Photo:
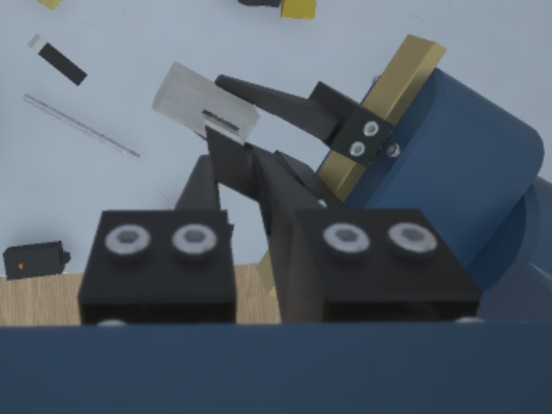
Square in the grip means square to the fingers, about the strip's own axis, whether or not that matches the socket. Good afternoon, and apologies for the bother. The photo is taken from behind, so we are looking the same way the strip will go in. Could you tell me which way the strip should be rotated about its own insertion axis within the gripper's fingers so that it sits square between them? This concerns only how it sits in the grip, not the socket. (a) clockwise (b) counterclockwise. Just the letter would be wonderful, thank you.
b
